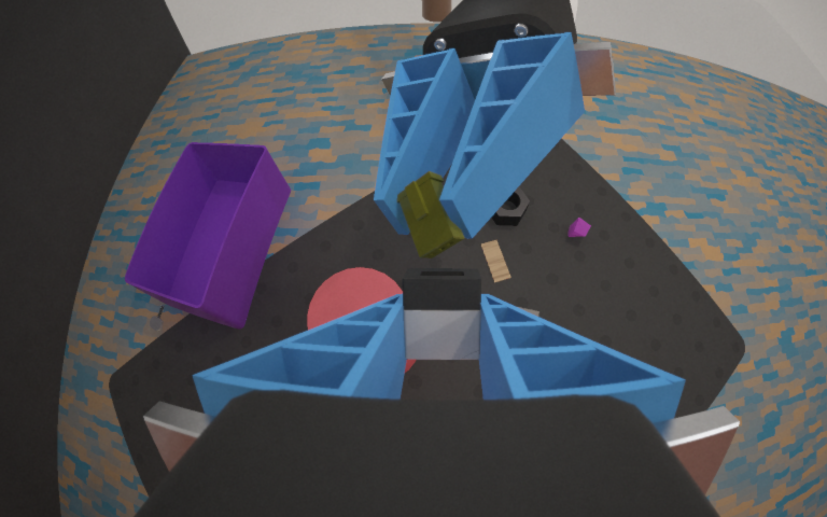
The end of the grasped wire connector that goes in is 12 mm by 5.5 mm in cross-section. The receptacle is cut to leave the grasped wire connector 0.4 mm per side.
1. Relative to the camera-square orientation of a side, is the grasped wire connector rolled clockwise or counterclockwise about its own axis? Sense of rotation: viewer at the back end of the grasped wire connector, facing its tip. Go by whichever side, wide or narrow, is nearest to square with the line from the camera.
Clockwise
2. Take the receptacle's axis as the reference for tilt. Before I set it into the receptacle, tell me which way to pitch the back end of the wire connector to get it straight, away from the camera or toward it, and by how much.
Toward the camera by 26°
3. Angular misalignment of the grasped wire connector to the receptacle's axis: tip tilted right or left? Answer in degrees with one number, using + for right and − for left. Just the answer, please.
21
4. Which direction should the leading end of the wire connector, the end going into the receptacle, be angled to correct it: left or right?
left
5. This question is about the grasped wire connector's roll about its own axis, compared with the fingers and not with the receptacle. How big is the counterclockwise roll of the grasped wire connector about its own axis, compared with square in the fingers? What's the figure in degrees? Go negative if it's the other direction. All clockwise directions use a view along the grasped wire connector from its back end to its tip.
-6
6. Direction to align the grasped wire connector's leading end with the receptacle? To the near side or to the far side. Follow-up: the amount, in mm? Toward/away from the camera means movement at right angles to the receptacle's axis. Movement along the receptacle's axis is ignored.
9.3 mm to the far side
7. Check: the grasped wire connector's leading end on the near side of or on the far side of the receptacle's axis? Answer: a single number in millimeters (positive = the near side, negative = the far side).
9.3
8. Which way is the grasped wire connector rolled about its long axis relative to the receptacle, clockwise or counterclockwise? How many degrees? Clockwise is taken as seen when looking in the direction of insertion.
31° clockwise
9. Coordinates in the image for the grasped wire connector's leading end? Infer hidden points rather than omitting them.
(442, 248)
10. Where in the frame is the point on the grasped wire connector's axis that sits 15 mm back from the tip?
(423, 201)
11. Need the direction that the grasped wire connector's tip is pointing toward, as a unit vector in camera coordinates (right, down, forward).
[0.37, 0.88, -0.30]
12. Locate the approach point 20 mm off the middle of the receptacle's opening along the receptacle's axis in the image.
(442, 205)
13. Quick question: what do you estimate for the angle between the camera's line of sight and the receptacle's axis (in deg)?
78
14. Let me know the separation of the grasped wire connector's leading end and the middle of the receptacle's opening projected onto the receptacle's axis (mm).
8.6
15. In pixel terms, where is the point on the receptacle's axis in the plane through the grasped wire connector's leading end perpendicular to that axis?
(442, 244)
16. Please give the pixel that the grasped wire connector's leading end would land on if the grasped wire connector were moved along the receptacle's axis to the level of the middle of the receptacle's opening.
(442, 280)
